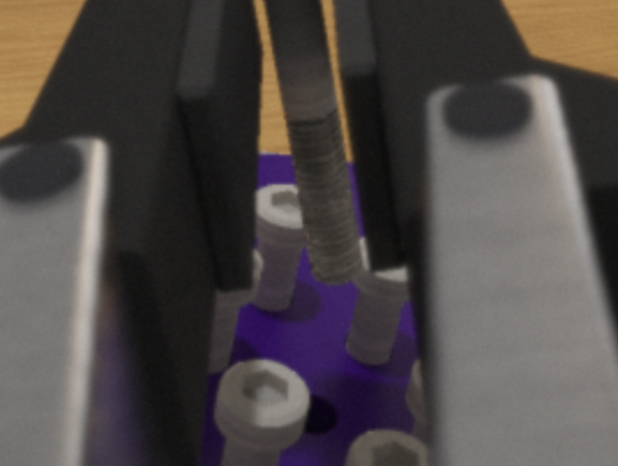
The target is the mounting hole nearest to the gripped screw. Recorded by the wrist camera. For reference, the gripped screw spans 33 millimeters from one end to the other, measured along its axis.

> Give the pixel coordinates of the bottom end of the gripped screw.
(337, 269)
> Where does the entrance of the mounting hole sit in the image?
(311, 413)
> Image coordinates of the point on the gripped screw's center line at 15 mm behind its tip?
(314, 131)
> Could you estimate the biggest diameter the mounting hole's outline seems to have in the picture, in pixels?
55
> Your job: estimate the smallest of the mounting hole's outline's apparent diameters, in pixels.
39
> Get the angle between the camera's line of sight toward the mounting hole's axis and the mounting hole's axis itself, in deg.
47
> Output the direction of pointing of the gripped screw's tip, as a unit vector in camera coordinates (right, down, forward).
[0.14, 0.91, 0.38]
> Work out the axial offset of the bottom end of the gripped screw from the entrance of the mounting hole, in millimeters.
16.7
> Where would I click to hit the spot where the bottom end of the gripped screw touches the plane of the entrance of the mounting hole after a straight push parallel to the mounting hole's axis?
(305, 407)
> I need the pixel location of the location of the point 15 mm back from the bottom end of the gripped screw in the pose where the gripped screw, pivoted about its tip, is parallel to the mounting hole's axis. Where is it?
(369, 131)
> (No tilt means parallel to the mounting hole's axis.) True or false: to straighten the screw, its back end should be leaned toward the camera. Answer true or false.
false
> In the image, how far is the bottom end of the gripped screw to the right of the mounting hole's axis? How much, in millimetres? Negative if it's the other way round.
-0.7
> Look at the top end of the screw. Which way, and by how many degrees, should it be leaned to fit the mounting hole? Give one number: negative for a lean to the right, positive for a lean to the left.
-18°
